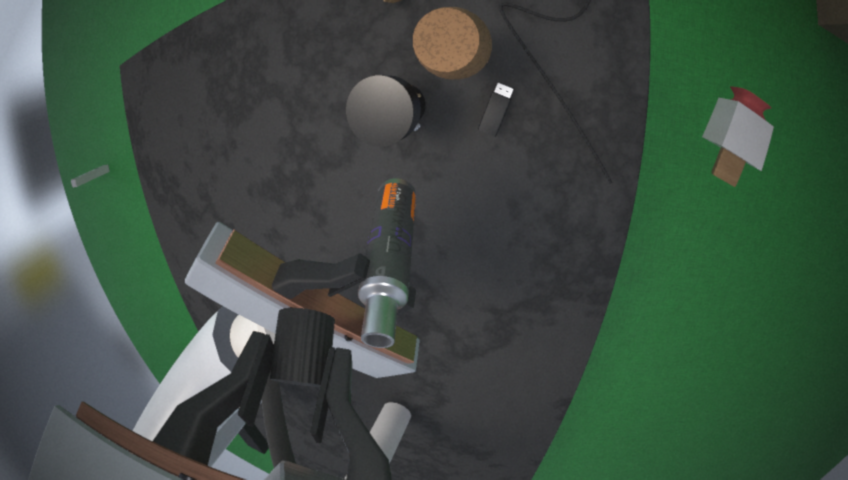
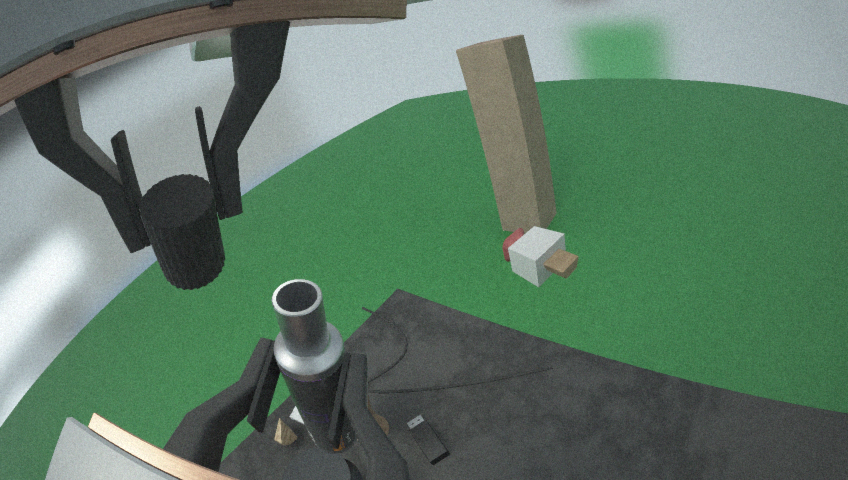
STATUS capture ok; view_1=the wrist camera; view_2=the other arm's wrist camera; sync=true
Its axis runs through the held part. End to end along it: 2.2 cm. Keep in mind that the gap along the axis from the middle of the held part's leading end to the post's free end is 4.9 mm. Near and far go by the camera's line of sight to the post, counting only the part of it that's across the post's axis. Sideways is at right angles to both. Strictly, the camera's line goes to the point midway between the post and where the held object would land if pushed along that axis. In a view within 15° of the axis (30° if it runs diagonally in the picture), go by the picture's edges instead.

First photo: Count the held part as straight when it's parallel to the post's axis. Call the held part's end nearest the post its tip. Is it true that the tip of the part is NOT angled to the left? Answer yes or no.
no
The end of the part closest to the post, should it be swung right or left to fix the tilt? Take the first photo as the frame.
It should be swung right.
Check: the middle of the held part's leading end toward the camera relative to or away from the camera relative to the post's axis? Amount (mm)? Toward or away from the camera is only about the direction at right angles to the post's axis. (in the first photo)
Toward, 17.5 mm
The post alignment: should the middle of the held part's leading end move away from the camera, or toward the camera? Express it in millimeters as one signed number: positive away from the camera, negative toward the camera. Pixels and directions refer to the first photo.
+17.5
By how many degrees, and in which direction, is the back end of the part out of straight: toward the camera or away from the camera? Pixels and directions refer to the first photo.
14°, away from the camera
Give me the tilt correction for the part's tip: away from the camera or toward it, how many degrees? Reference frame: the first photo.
Away from the camera, 14°
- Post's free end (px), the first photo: (377, 341)
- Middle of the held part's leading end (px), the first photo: (306, 316)
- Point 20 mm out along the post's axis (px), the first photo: (371, 390)
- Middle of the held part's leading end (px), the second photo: (193, 261)
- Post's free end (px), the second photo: (296, 296)
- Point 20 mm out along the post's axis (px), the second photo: (283, 228)
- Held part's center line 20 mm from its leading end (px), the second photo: (177, 205)
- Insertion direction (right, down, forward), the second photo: [-0.10, 0.81, 0.57]
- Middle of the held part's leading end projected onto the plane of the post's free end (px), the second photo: (198, 275)
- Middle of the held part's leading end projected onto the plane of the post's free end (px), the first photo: (310, 303)
